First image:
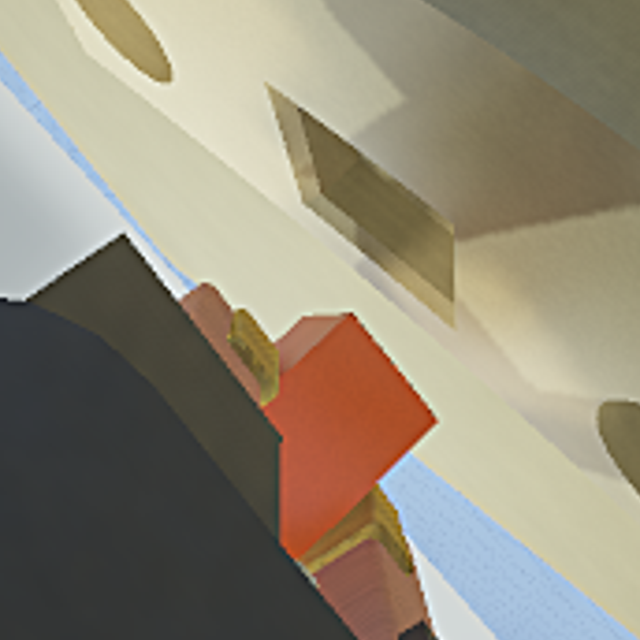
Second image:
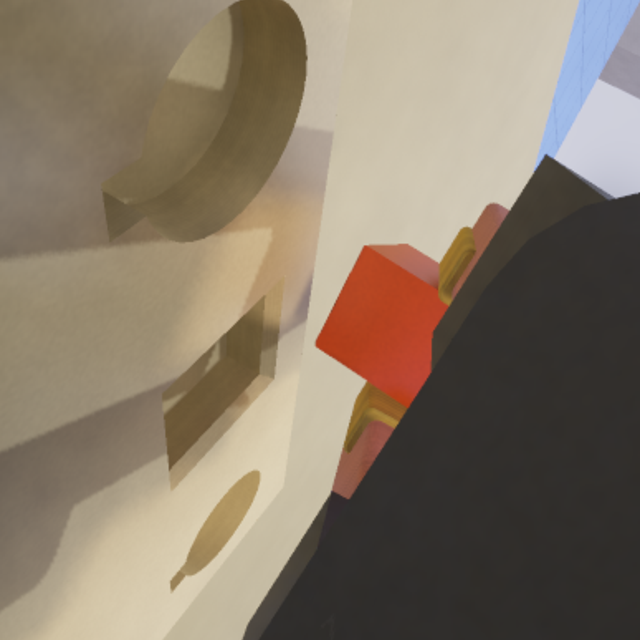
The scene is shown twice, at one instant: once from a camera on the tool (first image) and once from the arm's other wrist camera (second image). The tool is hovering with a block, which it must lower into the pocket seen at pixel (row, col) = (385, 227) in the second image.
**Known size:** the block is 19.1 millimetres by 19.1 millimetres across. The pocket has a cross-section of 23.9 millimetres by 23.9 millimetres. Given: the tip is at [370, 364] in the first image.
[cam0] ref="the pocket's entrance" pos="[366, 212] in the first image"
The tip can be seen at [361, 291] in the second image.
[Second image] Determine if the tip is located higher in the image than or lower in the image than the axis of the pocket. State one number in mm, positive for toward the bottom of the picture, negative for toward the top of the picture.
-24.6

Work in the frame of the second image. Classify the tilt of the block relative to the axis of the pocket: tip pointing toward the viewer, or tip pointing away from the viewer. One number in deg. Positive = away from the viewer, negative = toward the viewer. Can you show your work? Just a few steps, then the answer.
If it were straight, the block would be seen about 75° from end-on
It's seen about 72° from end-on
Its rear end leans 75 - 72 = 3° toward the viewer, so its tip points away from the viewer
=> 3

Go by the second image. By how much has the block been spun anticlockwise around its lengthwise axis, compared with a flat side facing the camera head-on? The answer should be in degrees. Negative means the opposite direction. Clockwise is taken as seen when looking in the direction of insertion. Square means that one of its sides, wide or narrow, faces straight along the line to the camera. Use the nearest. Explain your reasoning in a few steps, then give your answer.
Across its tip, its midline runs from [338, 335] to [384, 245]
Square to the camera, that would run from [333, 335] to [389, 247]
So it's rolled about 16° anticlockwise
=> 16

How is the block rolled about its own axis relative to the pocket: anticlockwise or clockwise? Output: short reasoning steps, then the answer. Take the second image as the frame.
Across its tip, its midline runs from [338, 335] to [384, 245]
Matched to the pocket, that would run from [354, 324] to [369, 254]
So it's rolled about 34° clockwise
=> clockwise

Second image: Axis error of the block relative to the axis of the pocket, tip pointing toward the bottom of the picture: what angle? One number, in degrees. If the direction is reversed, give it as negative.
-3

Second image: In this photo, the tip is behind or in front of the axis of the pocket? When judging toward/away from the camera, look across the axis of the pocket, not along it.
behind

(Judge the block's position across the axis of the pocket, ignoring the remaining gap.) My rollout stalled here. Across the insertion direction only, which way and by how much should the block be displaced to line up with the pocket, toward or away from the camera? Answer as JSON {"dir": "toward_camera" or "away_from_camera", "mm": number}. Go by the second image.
{"dir": "toward_camera", "mm": 11.0}

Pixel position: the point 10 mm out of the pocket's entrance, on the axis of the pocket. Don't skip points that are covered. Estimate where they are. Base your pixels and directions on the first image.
[306, 268]

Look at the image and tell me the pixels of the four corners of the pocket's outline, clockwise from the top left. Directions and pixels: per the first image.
[279, 100], [440, 223], [443, 315], [310, 204]

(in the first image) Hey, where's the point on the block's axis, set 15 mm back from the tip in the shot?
[293, 437]

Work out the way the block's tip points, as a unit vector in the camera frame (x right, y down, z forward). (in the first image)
[0.72, -0.68, 0.15]

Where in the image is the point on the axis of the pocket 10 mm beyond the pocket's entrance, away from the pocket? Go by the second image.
[279, 416]

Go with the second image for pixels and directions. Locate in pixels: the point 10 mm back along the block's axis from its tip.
[408, 321]

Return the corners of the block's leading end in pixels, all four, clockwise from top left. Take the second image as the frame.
[363, 246], [403, 244], [359, 329], [314, 342]

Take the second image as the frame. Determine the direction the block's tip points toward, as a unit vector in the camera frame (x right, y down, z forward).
[-0.83, -0.52, 0.20]

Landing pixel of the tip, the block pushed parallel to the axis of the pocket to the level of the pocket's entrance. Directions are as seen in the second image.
[323, 269]

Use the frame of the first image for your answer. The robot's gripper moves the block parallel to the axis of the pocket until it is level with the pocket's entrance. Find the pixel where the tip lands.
[409, 325]

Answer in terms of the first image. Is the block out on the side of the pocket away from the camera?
Yes

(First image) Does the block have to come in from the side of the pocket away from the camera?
Yes
